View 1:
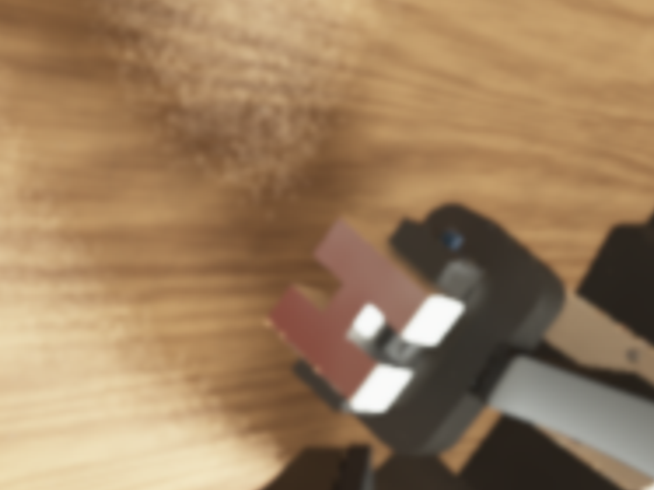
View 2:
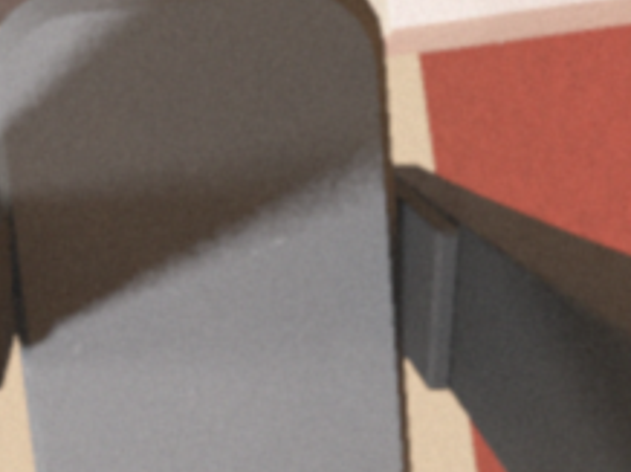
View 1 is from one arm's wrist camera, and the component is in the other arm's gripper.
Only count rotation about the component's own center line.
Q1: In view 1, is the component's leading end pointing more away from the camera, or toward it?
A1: toward
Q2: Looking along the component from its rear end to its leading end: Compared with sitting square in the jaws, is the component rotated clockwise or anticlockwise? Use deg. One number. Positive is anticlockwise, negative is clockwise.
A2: 6
